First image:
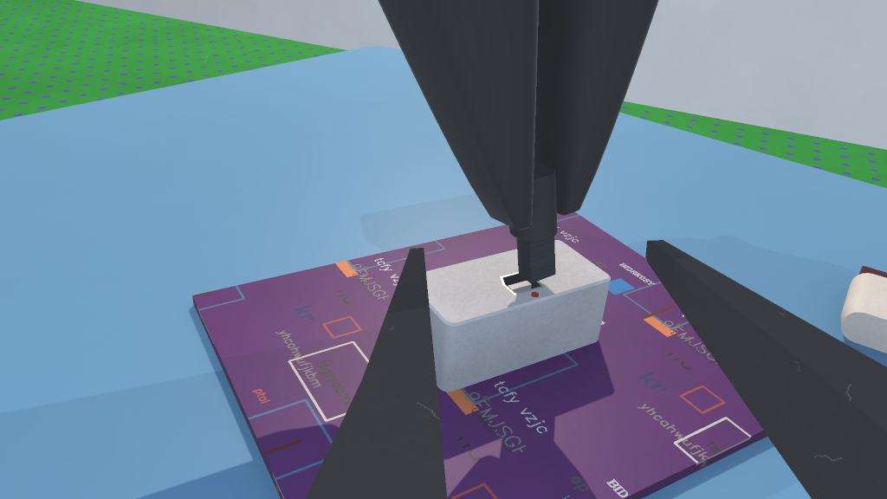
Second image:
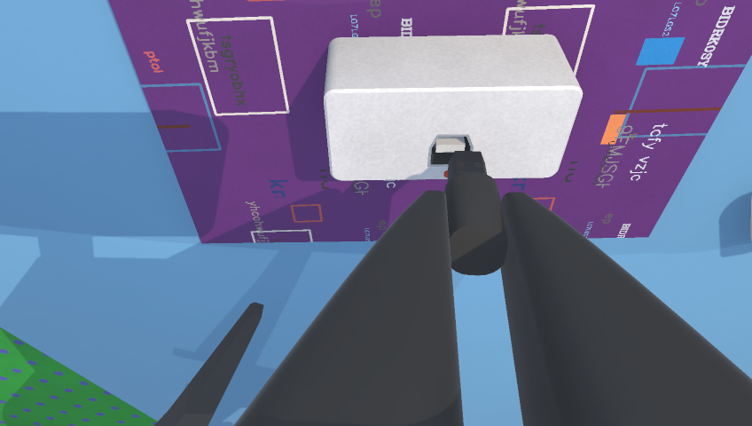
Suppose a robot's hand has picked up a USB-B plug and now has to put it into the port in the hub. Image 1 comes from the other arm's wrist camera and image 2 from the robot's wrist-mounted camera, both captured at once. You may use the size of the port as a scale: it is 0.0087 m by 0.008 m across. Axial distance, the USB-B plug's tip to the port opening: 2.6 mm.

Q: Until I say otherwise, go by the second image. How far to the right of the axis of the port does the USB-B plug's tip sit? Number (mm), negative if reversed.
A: 3

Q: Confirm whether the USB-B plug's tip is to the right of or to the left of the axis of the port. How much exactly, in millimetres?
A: Right, 3 mm

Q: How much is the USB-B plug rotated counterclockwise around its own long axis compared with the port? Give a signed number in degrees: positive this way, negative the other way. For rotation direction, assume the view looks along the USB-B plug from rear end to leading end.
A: 1

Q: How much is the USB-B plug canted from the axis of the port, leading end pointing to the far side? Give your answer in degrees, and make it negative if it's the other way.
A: 10

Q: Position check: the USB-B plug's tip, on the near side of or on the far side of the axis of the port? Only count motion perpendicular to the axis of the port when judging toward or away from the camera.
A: Far side

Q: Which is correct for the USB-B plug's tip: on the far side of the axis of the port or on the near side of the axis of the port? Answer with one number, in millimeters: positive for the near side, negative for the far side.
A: -3
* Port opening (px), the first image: [520, 282]
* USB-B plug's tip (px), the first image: [535, 274]
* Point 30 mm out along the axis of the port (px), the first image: [533, 180]
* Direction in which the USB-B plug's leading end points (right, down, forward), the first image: [0.09, 0.91, 0.41]
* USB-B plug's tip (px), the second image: [466, 164]
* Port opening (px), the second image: [450, 150]
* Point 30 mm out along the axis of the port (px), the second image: [468, 255]
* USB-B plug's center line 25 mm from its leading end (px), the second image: [475, 236]
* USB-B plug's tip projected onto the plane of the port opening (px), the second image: [464, 156]
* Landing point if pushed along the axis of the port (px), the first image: [533, 283]
